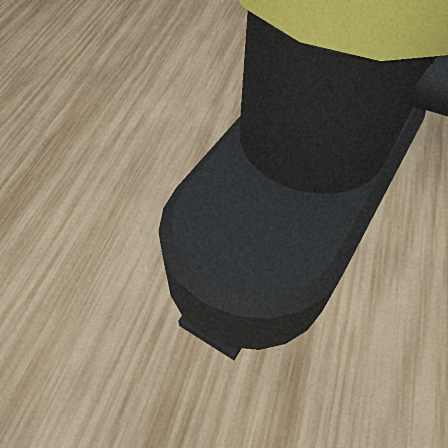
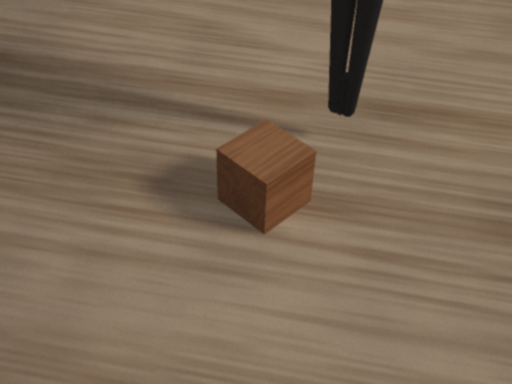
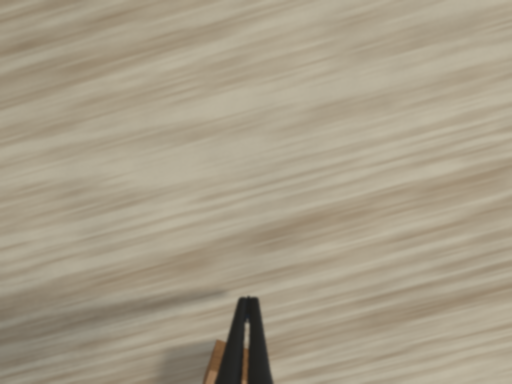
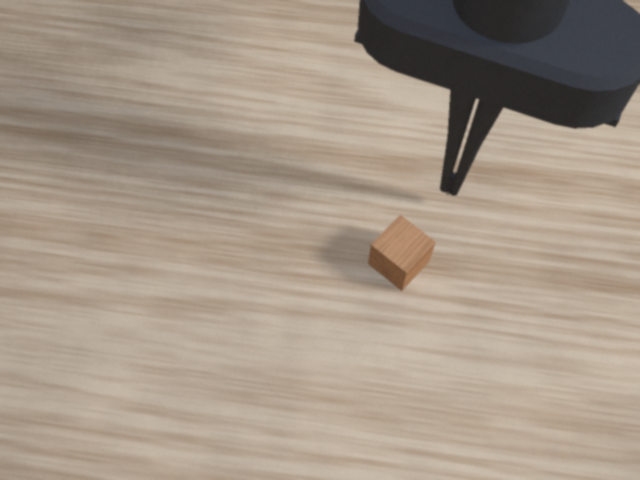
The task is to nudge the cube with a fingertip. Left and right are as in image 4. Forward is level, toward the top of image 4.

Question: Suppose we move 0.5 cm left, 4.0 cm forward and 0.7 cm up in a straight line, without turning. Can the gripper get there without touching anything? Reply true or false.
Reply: true
